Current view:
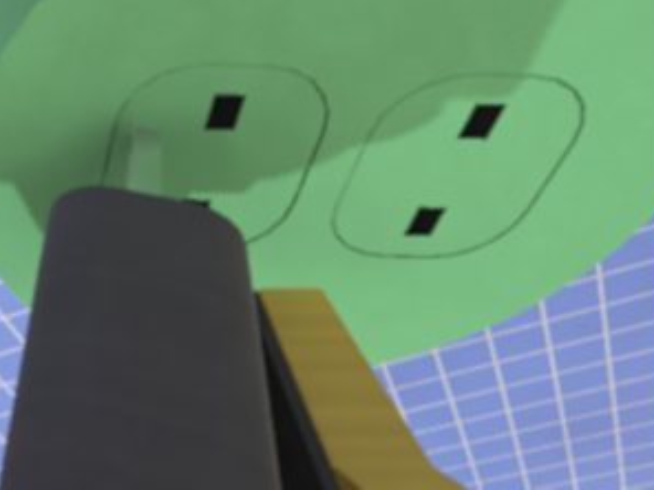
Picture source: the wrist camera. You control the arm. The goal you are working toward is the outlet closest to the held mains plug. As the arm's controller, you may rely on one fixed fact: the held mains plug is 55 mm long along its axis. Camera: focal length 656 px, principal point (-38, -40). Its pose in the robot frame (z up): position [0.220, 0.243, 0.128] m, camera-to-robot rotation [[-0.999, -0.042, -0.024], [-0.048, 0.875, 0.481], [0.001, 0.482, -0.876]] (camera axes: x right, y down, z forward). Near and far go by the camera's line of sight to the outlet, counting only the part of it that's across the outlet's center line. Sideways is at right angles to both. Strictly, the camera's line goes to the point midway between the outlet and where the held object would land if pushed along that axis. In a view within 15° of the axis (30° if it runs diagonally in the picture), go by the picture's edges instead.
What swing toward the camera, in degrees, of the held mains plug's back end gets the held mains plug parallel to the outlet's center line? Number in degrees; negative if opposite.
-6
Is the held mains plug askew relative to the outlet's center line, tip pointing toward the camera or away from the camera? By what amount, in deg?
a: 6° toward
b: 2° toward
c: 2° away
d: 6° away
d
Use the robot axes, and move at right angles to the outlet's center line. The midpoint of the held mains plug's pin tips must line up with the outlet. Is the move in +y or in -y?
-y
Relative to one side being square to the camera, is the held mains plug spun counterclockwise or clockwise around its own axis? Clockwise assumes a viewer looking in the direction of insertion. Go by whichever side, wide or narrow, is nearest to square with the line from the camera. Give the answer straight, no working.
Clockwise
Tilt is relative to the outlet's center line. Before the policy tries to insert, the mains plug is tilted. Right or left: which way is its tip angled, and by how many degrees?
Right, 14 degrees
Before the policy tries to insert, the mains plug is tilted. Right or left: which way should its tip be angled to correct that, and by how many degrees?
Left, 14 degrees
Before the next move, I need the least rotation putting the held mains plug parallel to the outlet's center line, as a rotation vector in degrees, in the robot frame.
[0, -15, 0]
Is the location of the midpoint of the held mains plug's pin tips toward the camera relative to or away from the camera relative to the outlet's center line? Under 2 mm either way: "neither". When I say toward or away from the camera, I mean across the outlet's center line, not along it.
neither
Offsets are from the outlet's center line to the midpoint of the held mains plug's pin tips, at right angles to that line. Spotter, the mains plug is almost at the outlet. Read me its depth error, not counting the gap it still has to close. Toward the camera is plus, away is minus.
-1.0 mm
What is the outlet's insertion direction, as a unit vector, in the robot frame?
[0.00, 0.00, -1.00]
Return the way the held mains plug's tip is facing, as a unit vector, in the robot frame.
[-0.26, 0.00, -0.97]
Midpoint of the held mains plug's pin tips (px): (135, 194)
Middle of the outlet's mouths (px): (207, 165)
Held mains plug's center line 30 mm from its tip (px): (127, 382)
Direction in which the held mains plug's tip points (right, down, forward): [0.26, -0.46, 0.85]
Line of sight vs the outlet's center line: 49°
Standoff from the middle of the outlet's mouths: 0.6 mm
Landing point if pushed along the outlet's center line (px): (134, 190)
